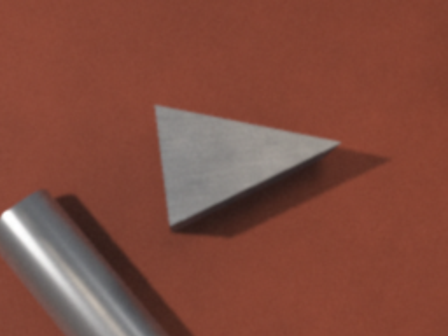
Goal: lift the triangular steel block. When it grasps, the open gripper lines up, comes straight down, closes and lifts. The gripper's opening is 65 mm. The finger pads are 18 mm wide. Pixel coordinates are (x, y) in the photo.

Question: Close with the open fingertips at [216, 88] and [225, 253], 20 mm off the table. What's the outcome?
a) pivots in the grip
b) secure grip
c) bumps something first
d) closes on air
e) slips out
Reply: b
